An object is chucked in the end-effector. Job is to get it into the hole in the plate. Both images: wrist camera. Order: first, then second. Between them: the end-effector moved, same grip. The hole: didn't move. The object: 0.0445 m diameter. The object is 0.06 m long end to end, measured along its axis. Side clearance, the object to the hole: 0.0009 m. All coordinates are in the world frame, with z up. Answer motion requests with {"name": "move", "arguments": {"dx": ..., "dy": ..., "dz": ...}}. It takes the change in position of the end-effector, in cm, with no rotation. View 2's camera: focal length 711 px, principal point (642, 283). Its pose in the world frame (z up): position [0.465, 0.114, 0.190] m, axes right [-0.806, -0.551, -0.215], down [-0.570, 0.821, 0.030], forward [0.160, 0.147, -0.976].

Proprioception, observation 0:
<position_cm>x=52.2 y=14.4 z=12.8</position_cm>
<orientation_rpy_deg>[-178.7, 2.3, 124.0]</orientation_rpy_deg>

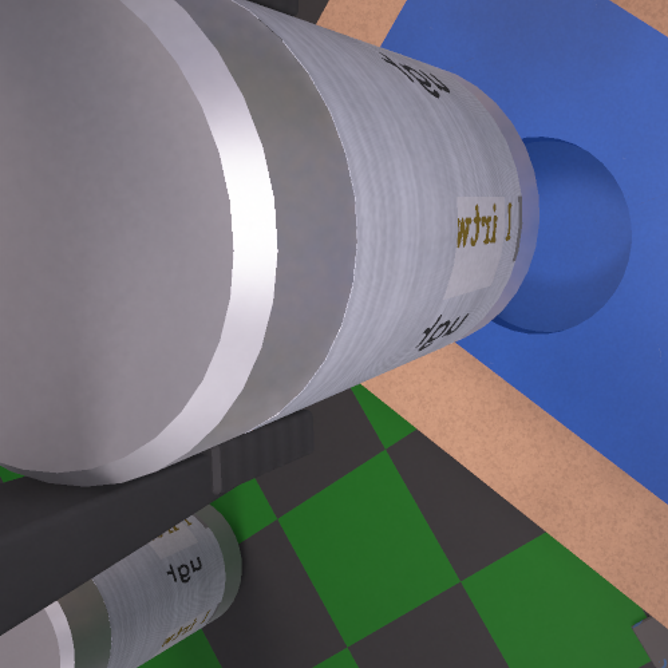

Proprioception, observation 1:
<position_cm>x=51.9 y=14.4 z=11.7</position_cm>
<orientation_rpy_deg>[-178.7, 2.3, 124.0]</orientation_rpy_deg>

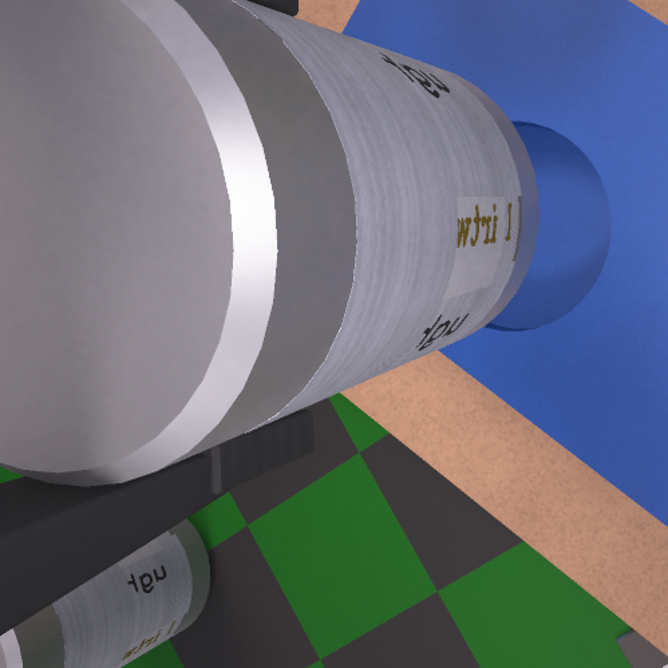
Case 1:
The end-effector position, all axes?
x=51.9 y=14.4 z=11.7
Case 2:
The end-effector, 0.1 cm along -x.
{"name": "move", "arguments": {"dx": -0.1, "dy": 0.0, "dz": 0.0}}
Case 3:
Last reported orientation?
[-178.7, 2.3, 124.0]
